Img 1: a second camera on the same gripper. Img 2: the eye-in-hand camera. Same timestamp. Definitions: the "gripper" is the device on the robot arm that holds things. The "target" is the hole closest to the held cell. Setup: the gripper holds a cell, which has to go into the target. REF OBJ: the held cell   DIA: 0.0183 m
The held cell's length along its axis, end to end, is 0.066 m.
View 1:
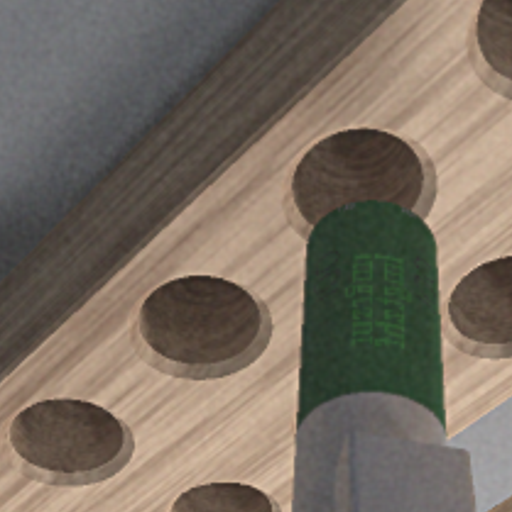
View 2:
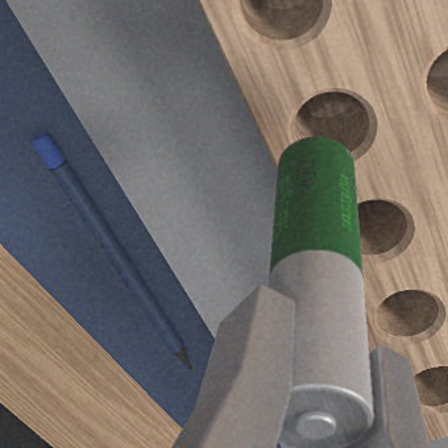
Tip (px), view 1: [371, 252]
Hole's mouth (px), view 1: [359, 192]
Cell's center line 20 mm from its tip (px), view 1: [371, 351]
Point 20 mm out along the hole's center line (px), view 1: [375, 278]
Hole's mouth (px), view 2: [332, 128]
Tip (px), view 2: [316, 166]
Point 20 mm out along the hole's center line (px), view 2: [340, 168]
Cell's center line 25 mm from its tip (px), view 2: [316, 241]
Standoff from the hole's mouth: 21.3 mm
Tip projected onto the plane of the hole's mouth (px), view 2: [310, 124]
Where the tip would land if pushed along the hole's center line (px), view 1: [353, 160]

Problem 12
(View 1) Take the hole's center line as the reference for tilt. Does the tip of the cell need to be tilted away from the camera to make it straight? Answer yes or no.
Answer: no

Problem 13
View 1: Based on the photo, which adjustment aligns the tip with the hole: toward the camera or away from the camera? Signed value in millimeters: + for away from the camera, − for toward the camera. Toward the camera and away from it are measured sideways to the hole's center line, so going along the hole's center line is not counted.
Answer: 6.1

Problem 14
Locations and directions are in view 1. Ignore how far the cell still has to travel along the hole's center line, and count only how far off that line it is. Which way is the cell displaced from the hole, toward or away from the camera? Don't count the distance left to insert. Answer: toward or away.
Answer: toward

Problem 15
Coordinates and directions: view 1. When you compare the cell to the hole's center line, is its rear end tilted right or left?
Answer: Left

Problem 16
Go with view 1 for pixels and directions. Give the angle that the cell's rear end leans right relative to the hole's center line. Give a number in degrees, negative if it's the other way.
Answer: -7
